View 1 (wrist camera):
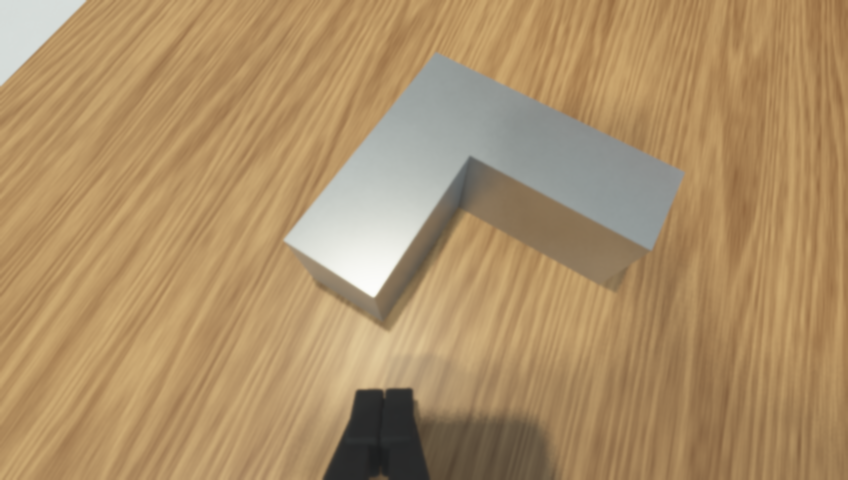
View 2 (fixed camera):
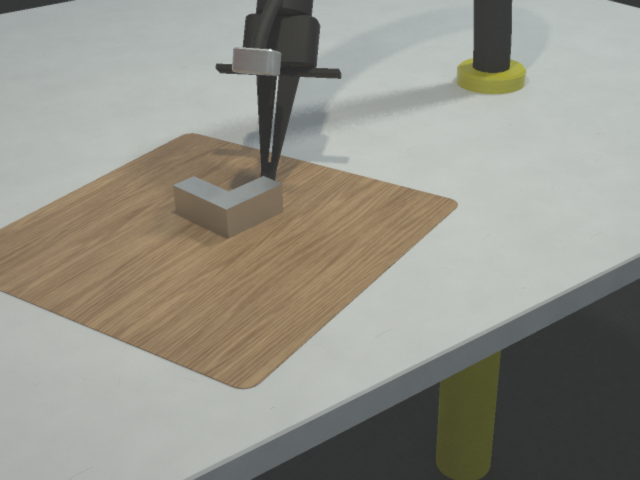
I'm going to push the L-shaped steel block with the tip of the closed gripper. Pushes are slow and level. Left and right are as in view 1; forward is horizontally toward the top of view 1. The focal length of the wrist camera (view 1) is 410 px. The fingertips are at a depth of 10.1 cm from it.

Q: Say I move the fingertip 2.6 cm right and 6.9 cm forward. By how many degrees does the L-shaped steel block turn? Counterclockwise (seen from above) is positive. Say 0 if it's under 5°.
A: 0
